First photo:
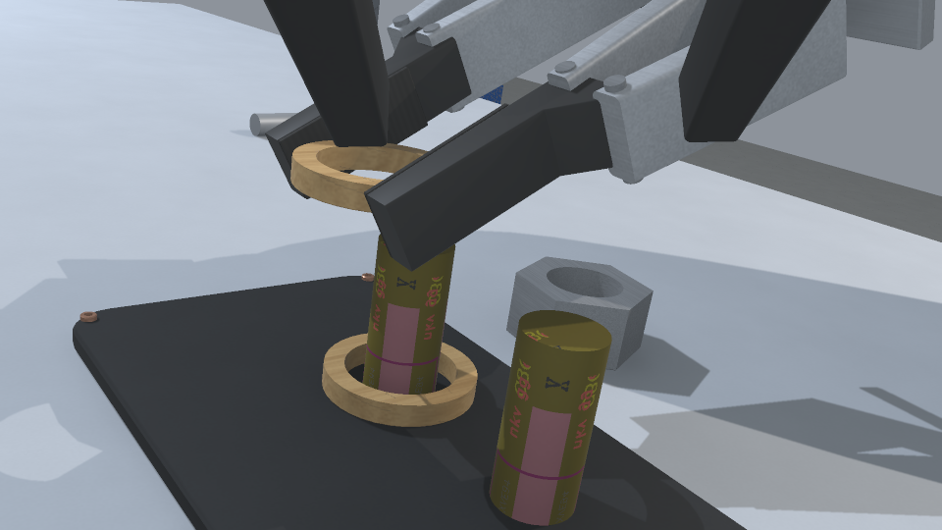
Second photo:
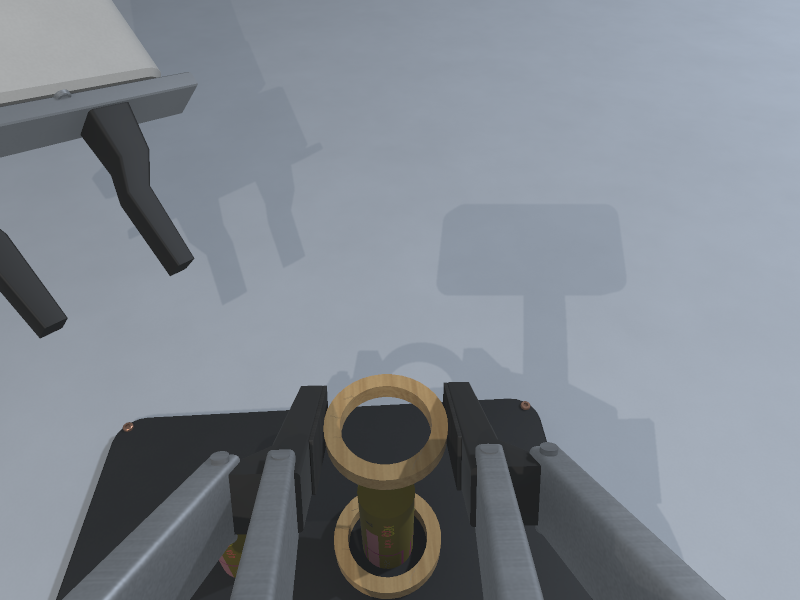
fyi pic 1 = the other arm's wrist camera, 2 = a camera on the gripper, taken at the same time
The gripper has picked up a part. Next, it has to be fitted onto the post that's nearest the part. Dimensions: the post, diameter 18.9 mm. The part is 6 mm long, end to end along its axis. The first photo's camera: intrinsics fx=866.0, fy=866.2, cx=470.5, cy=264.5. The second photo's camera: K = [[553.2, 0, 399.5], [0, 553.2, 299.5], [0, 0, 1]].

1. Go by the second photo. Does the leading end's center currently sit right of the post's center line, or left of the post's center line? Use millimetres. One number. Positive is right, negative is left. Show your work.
Leading end at (386, 433), post at (386, 490)
Gap along the axis ≈ 14.1 mm
Pushed straight on, it lands at (386, 456)
Its miss has a component of 1.8 px right
Scale that way ≈ 2.99 px/mm
Offset = 1.8 / 2.99 = 0.6 mm
So: +0.6
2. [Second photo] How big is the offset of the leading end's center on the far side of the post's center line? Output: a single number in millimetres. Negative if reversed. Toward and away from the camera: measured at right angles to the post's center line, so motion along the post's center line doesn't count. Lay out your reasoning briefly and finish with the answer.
The second photo: leading end at (386, 433), post at (386, 490)
The first photo: leading end at (378, 187), post at (417, 241)
Let g be the gap along the axis, d the offset away from the second photo's camera, and s the offset to the right in the second photo
s ≈ 0.6 mm
In the second photo it looks 17.5 mm out along the axis: 0.46 g + 0.89 d = 17.5
In the first photo it looks 11.1 mm out along the axis: 0.94 g - 0.19 d + 0.27 s = 11.1
Solving: g = 14.1 mm, d = 12.4 mm
So: +12.4
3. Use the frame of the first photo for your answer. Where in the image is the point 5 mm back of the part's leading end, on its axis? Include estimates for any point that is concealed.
(380, 166)
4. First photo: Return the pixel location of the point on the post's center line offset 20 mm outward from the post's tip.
(427, 161)
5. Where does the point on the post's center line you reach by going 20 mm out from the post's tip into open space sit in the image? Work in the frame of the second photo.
(385, 458)
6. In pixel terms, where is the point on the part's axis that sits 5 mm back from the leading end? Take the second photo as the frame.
(385, 424)
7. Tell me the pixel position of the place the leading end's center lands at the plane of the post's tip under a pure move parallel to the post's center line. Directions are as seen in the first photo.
(372, 245)
